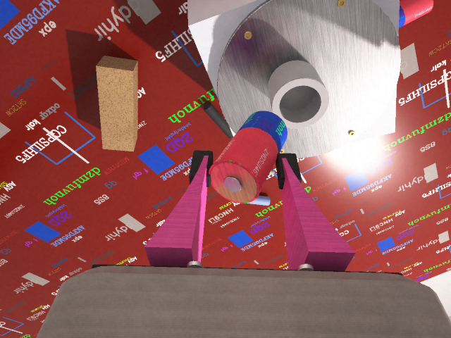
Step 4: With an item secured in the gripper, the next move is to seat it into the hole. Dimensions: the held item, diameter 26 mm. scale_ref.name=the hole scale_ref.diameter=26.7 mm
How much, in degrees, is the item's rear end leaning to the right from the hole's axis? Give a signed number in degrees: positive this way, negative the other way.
-21
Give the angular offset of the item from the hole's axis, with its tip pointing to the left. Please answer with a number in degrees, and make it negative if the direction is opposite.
-21
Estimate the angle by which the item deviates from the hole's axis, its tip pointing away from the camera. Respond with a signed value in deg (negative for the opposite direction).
8
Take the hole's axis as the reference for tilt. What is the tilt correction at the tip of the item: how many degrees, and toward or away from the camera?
8° toward the camera
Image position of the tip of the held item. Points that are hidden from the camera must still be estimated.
[266, 130]
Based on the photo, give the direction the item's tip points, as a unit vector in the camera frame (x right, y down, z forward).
[0.39, -0.58, 0.72]
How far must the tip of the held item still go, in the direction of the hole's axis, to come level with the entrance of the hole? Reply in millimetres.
23.2 mm
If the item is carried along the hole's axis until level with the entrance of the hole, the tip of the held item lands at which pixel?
[263, 110]
